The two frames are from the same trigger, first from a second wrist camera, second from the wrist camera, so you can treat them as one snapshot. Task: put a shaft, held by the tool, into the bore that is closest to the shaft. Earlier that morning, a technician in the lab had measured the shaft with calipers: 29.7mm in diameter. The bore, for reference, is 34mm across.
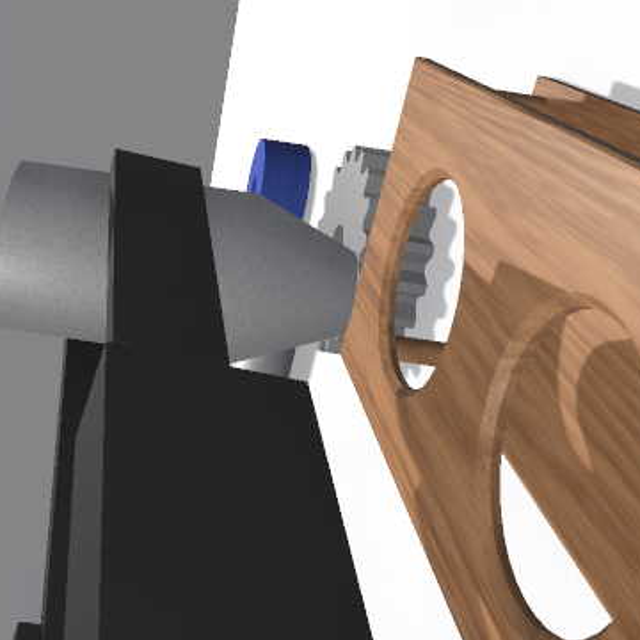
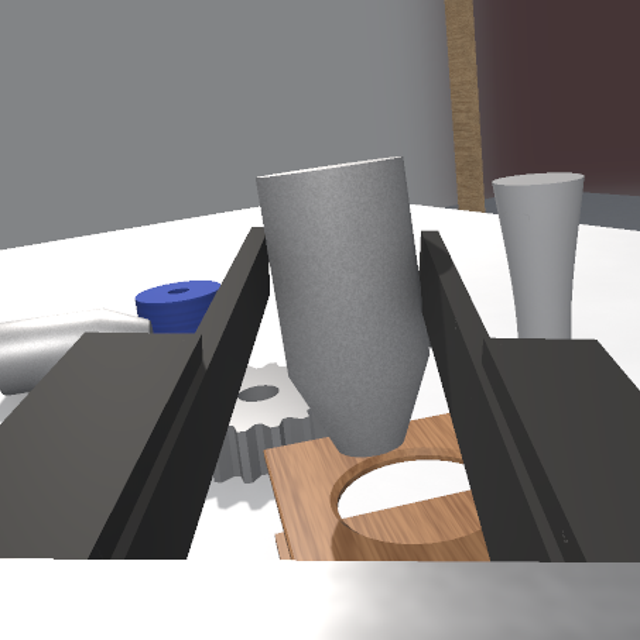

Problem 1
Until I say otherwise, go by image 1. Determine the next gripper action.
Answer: Swing the shaft's tail end 5° to the near side, pivoting on its leading end. Shift the shaft 4 mm toward the top of the picture and 11 mm to the near side. Then push it straight in.
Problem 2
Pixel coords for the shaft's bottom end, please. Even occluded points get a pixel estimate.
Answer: (347, 293)
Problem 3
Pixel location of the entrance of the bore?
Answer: (416, 282)
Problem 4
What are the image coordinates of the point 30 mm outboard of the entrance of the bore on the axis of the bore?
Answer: (230, 253)
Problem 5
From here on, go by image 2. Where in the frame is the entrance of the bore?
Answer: (419, 489)
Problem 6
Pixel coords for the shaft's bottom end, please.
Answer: (370, 442)
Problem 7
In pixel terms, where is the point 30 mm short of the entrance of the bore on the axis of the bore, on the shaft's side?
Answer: (407, 350)
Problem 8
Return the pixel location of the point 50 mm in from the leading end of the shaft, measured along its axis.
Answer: (335, 209)
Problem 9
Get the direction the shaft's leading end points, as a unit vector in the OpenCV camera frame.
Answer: [0.14, 0.98, 0.15]
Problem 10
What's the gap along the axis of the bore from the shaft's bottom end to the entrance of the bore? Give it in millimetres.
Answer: 8 mm
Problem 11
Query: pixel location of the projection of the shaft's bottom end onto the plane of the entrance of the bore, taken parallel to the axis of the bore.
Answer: (374, 474)
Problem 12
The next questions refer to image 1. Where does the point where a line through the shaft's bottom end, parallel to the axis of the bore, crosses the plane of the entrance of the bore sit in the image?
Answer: (391, 300)
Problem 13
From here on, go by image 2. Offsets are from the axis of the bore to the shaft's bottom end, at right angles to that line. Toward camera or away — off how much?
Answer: 8 mm away from the camera.
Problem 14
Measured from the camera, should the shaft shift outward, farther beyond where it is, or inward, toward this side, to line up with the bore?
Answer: Inward
